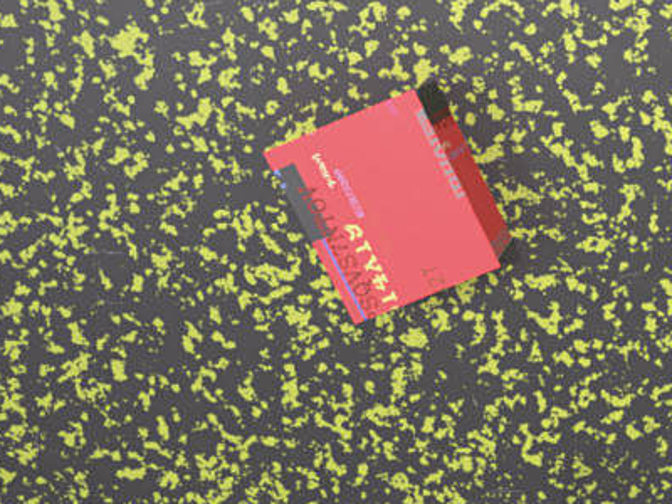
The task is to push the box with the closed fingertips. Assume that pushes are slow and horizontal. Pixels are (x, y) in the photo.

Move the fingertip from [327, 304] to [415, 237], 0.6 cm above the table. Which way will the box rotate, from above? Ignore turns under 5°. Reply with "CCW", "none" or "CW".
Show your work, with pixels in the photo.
In the photo, it goes mostly right.
The center of mass is at [396, 200]. Projected to the push's height, it's at [401, 196].
The push's line passes below the center of mass.
Pushing right, below the center of mass, turns it counterclockwise.
Answer: CCW
